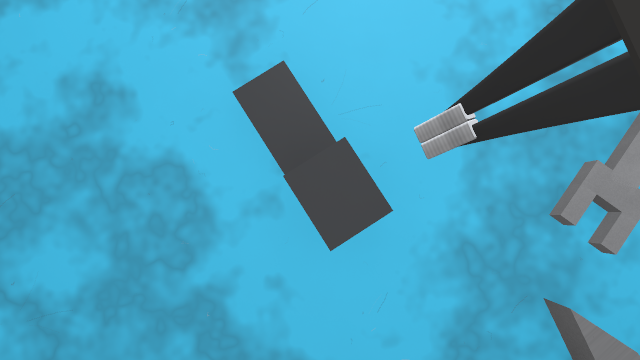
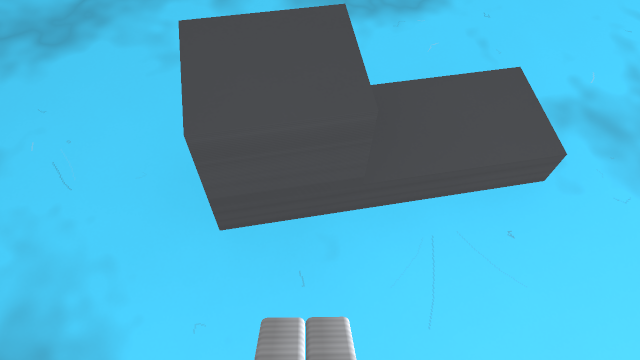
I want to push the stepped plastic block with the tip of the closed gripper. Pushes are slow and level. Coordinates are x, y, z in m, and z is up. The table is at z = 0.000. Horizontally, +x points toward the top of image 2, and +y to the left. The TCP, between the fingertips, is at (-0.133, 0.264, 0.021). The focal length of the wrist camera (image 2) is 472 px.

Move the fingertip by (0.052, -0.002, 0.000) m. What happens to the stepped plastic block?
It slides, and turns clockwise by about 10° (seen from above).
